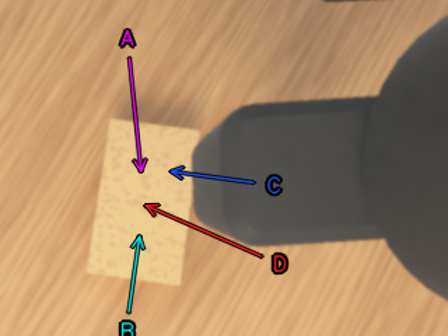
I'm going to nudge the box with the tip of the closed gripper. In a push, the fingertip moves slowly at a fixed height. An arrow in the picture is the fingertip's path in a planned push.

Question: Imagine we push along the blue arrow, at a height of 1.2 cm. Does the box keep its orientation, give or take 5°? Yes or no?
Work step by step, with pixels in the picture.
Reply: The push goes from (253, 182) to (171, 171).
In the picture, it goes mostly left.
The center of mass is at (144, 203).
The push's line passes above the center of mass.
Pushing left, above the center of mass, turns it counterclockwise.
Answer: No
